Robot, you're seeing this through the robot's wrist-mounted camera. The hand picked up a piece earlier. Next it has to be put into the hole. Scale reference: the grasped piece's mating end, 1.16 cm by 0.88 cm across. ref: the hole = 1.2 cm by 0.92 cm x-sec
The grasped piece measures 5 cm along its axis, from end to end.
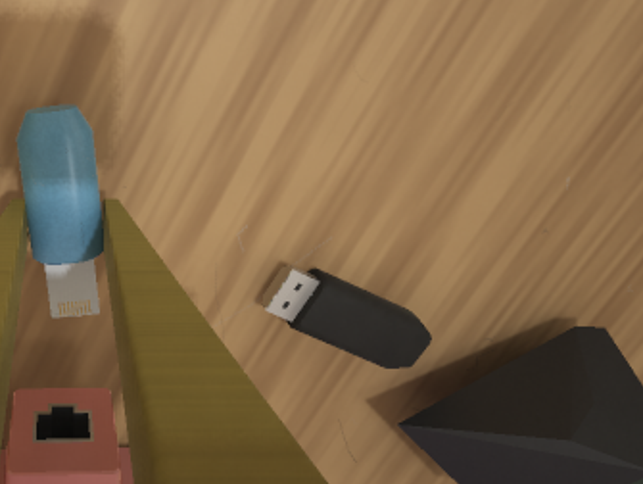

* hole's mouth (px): (63, 426)
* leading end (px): (75, 309)
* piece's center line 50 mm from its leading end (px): (51, 108)
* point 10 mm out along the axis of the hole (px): (62, 390)
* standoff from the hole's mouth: 20 mm
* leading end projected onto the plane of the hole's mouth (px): (75, 377)

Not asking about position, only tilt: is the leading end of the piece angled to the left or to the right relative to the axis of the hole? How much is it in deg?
right, 7 deg

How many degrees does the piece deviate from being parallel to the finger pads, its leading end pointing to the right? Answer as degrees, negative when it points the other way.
7

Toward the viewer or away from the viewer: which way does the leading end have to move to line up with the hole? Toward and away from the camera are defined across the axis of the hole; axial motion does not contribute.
toward

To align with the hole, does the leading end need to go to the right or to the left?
left

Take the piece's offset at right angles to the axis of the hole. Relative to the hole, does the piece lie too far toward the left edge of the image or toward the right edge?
It lies too far toward the right edge.

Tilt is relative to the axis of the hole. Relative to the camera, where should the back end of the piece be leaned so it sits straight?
Toward the camera

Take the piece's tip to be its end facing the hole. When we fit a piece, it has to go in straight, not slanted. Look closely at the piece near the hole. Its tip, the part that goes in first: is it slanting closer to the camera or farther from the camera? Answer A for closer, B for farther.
A
